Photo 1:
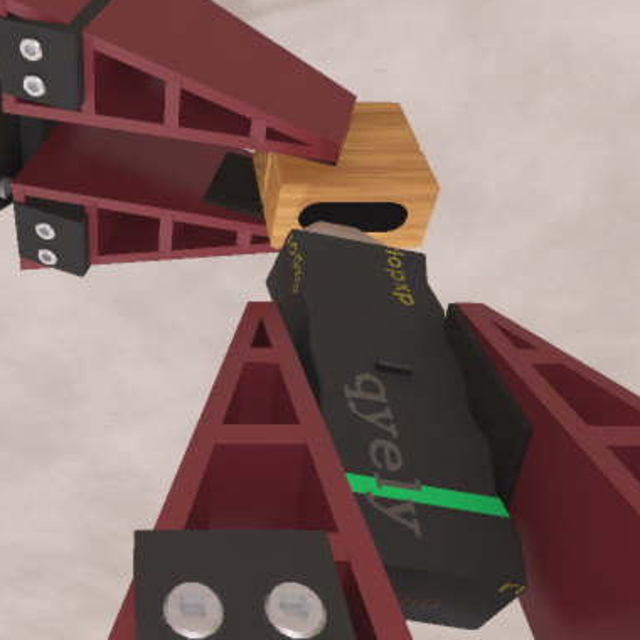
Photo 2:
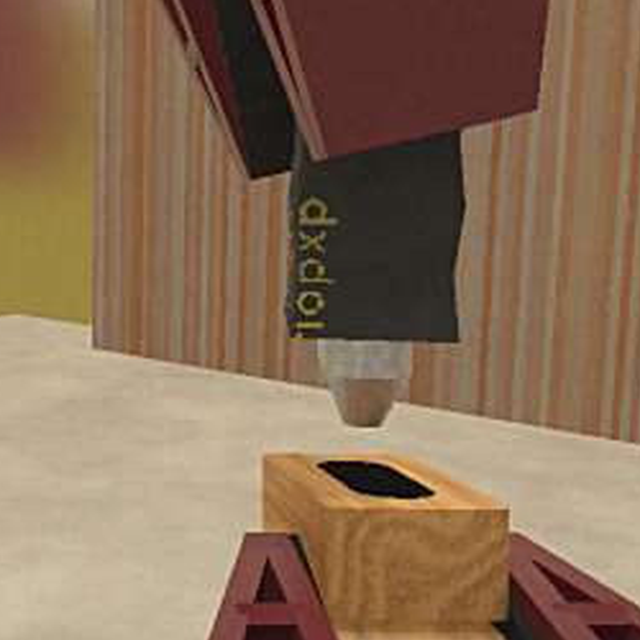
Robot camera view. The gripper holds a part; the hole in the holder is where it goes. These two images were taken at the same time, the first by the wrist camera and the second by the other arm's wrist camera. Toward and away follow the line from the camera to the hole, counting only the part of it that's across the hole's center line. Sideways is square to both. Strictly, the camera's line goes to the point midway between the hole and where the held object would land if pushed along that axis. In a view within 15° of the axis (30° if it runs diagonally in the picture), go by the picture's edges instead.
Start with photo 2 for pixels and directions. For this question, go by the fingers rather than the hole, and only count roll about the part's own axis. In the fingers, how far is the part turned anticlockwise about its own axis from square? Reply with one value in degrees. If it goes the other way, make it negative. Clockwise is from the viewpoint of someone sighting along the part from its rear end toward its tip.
-11.2

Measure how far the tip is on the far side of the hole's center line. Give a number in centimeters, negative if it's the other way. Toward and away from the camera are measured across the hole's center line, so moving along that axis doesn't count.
-0.59

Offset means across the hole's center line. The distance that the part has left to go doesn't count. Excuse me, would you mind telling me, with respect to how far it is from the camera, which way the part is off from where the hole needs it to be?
Too near the camera

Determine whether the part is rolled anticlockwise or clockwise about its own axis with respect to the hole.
Clockwise

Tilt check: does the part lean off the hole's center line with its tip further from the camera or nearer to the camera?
Further

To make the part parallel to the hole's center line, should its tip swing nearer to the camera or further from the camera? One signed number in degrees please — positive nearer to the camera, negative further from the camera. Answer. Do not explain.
+3.1
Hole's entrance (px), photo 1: (352, 217)
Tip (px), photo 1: (335, 231)
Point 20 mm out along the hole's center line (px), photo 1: (380, 300)
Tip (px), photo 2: (359, 418)
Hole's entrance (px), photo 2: (372, 478)
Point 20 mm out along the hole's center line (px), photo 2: (375, 279)
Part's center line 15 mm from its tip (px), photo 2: (365, 262)
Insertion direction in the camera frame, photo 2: [0.00, 1.00, 0.05]
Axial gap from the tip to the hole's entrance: 0.68 cm
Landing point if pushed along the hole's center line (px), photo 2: (358, 488)
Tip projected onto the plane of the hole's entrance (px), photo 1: (327, 205)

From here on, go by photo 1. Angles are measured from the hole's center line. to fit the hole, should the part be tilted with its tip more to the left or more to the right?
left

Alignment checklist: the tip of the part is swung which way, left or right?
right
